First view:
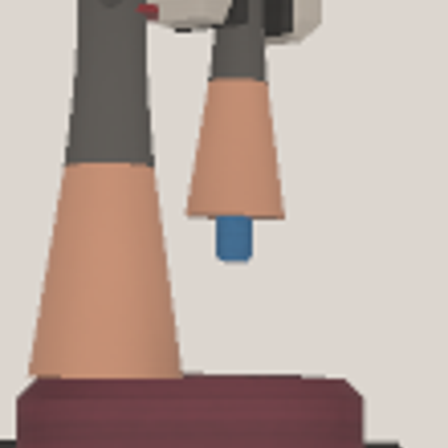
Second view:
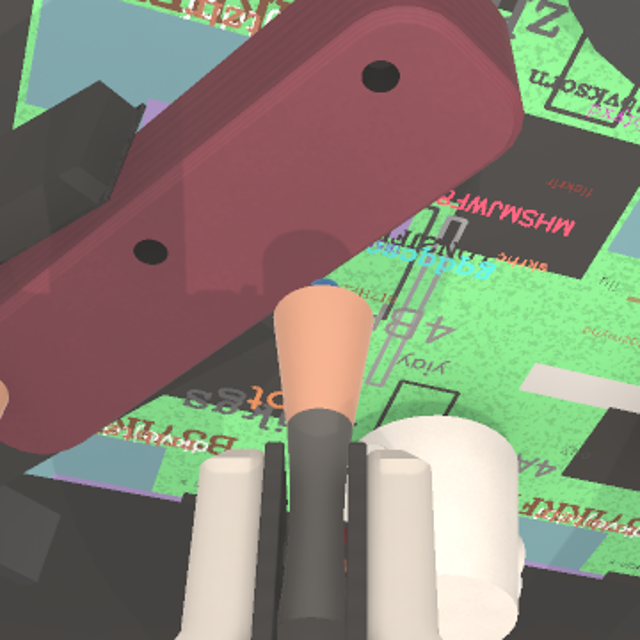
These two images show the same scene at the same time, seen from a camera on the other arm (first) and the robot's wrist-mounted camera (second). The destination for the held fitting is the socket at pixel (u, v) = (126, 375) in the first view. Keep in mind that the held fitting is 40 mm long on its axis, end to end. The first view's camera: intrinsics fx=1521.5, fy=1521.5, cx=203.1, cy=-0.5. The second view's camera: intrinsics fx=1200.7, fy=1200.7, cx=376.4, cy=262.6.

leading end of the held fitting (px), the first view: (233, 261)
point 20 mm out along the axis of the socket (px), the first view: (130, 154)
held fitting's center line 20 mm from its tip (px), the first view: (238, 70)
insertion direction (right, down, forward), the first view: [0.00, 0.97, -0.23]
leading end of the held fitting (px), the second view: (324, 288)
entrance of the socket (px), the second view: (150, 252)
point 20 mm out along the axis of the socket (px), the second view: (128, 380)
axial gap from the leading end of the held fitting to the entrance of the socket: 1.1 cm
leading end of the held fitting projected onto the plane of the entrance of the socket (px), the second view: (325, 219)
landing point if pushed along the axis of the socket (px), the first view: (233, 374)
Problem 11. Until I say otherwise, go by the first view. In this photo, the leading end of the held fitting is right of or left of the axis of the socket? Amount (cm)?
right, 1.0 cm
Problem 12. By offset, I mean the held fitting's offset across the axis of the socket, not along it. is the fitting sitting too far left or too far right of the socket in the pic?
too far right
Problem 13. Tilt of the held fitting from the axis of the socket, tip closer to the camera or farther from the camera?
farther
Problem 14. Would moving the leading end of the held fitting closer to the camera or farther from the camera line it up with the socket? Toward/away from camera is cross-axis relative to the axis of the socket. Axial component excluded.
closer
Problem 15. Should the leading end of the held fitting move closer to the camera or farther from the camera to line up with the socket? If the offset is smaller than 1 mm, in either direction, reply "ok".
closer
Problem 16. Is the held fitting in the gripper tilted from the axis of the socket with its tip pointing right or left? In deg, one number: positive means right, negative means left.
-1
